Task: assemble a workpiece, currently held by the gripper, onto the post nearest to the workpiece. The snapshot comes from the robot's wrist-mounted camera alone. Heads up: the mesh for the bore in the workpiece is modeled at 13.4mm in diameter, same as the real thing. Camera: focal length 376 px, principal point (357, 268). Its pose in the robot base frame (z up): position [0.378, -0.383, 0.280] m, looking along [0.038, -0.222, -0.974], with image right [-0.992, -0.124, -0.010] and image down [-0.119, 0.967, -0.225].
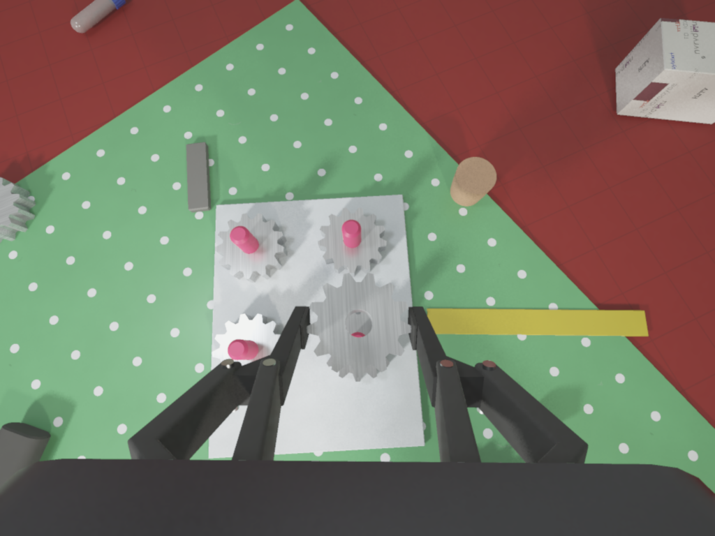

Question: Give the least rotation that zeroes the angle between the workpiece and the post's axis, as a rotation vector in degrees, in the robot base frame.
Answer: [1, 0, 0]
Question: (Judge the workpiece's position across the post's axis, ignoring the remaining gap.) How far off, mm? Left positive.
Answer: -1 mm
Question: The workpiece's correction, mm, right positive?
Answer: -1 mm
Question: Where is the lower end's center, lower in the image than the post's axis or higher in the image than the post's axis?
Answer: Higher
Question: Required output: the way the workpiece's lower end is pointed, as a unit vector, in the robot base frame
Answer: [0.00, -0.01, -1.00]
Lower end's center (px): (359, 325)
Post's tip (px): (357, 342)
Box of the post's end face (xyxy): [350, 335, 365, 350]
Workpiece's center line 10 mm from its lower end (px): (358, 323)
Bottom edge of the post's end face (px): (357, 350)
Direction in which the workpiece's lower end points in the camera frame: [0.01, 0.21, 0.98]
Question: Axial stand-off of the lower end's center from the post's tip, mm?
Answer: Can't tell exactly from nearly end-on: about 30 to 55 mm. A side view would settle it.
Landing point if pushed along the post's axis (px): (359, 330)
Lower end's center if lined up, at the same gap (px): (356, 339)
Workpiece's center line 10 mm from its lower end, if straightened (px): (358, 323)
